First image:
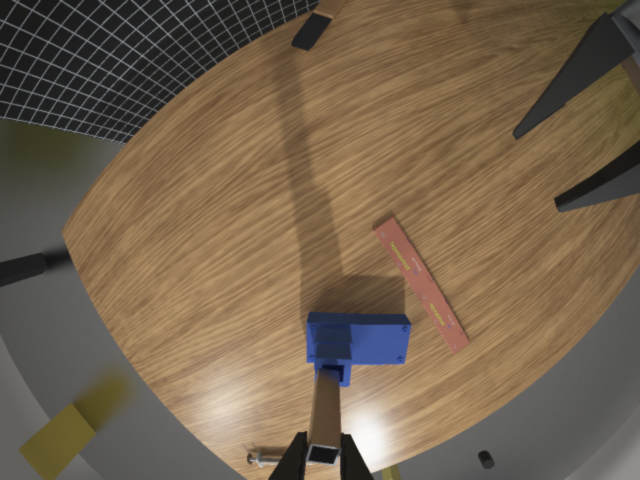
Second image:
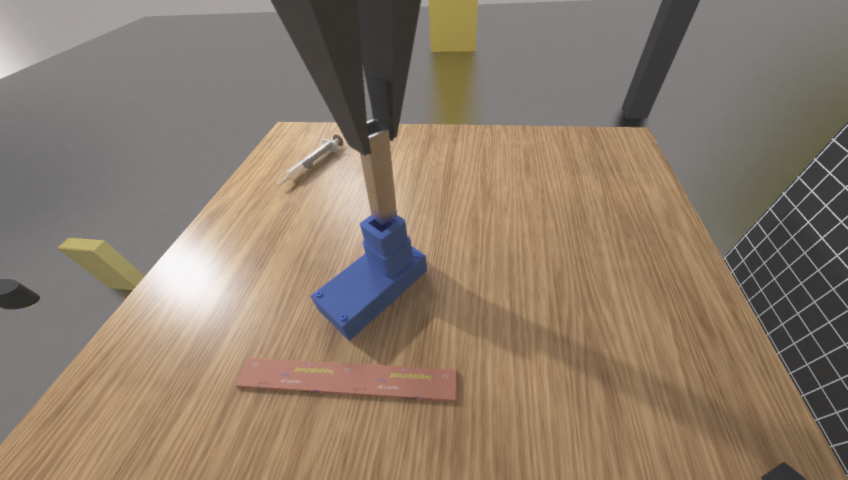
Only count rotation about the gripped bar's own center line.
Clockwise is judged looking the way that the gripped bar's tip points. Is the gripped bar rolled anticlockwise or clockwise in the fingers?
clockwise
